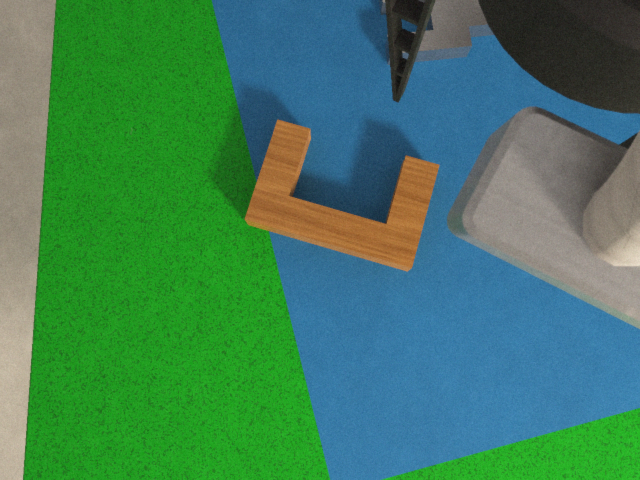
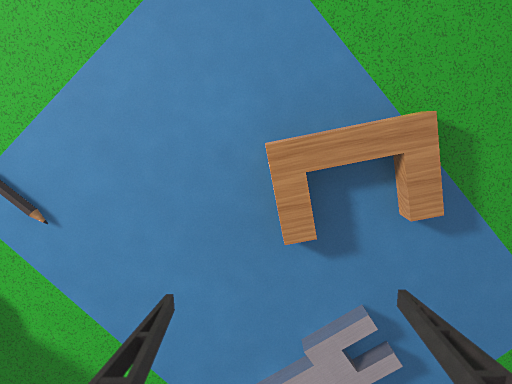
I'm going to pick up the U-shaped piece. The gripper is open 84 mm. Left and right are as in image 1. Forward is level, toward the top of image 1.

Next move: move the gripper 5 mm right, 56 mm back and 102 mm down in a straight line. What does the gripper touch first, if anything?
The U-shaped piece
